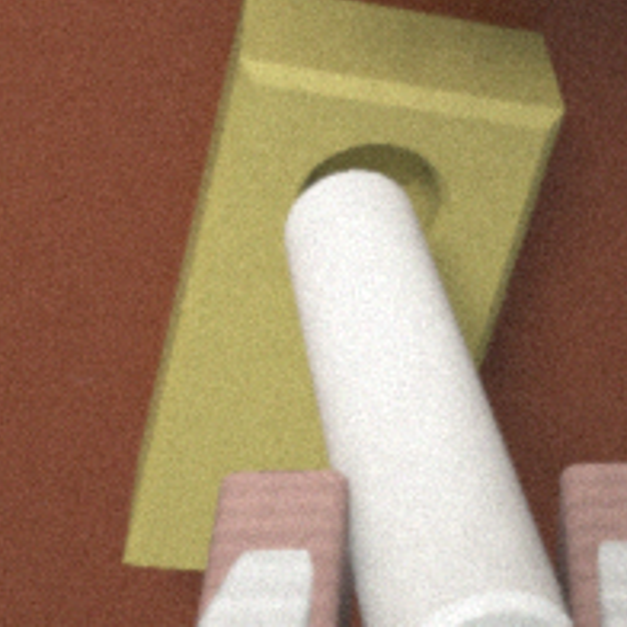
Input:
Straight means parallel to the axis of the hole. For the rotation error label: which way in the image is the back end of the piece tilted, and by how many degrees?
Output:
Right, 8°
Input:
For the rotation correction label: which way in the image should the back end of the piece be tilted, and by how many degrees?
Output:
Left, 8°
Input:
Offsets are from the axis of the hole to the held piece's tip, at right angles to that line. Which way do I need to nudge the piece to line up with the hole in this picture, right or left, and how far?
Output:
Right, 2.7 mm
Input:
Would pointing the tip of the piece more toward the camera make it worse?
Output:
No
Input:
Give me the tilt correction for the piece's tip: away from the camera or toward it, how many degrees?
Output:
Toward the camera, 6°
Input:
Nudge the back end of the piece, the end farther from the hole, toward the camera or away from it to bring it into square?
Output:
Away from it
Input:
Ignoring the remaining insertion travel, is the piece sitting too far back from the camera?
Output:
No.
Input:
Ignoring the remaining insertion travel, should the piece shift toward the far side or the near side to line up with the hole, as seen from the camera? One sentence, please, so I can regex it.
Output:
It should shift toward the far side.
